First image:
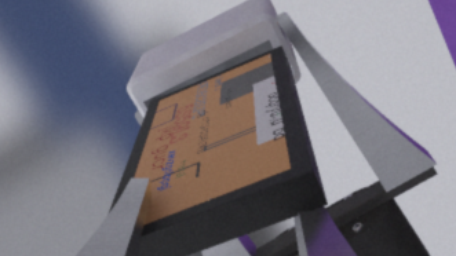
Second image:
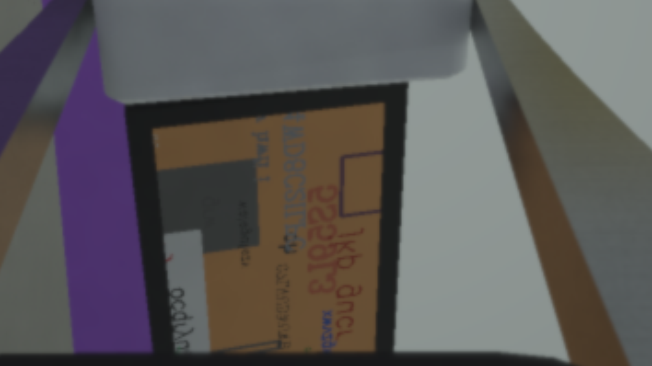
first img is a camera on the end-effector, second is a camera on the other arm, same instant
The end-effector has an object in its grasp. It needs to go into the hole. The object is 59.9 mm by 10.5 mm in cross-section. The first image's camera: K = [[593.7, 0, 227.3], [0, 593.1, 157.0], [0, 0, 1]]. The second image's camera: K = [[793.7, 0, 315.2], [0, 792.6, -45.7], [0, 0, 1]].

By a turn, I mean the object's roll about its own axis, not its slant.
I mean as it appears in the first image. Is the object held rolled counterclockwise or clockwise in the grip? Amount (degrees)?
24 deg counterclockwise
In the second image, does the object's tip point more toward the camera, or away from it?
toward
